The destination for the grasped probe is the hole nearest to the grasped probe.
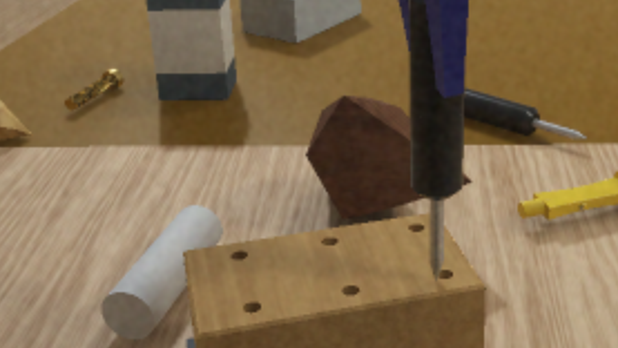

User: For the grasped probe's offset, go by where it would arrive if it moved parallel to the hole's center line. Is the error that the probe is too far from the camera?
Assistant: No
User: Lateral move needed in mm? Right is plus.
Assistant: 2.0 mm
